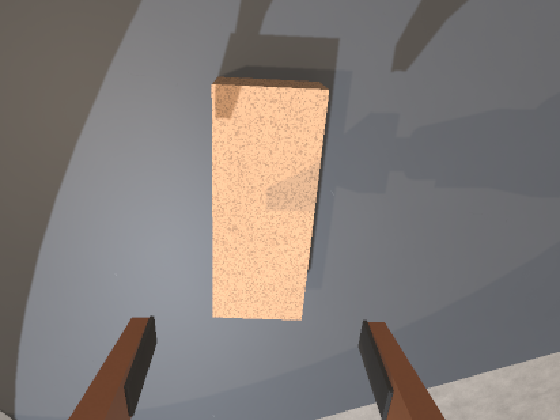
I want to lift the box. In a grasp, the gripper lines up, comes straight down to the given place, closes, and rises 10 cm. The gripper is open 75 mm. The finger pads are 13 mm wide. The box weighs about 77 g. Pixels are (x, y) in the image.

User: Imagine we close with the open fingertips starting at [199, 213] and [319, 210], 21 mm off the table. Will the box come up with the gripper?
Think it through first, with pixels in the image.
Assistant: Way in: clear.
The fingers overlap it by 14 mm from their tips.
Width at the pads: 59 mm
Once gripped, the pads press on it head-on.
Weight: about 77 g
Center of mass: [262, 207], 1 mm horizontally from the middle of where it's gripped
The pads can hold that.
Answer: Yes
